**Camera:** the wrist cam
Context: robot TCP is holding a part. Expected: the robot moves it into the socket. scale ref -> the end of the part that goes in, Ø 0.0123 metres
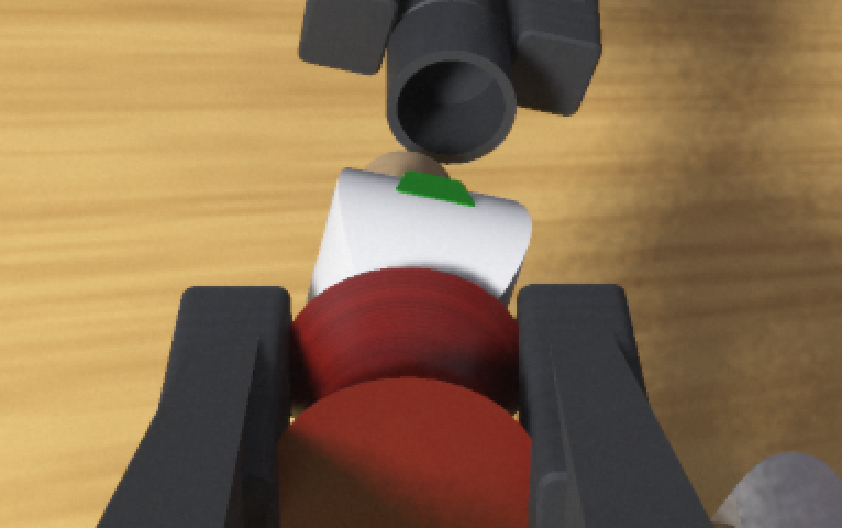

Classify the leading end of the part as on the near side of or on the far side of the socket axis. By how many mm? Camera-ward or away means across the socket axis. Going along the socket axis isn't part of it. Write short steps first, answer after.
Tip at [403, 191], socket at [451, 108]
Gap along the axis ≈ 7.1 mm
Pushed straight in, it lands at [403, 160]
Its miss has a component of 51.1 px to the far side
Scale that way ≈ 6.88 px/mm
Offset = 51.1 / 6.88 = 7.4 mm
So: Far side, 7.4 mm

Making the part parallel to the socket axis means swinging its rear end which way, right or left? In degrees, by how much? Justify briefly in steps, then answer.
Tip at [403, 191]
50 mm back along its center line: [404, 487]
If it were straight, that would be at [404, 487]
The difference has a component of 0.0 px right
At about 10.76 px/mm, that's 0.0 / 10.76 = 0.0 mm
Its rear end leans asin(0.0 / 50) = 0° that way
So: 0°

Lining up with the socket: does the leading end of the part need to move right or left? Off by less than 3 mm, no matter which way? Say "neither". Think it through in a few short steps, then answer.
Tip at [403, 191], socket at [451, 108]
Gap along the axis ≈ 7.1 mm
Pushed straight in, it lands at [403, 160]
Its miss has a component of 48.7 px left
Scale that way ≈ 7.96 px/mm
Offset = 48.7 / 7.96 = 6.1 mm
So: Right
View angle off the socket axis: 30°
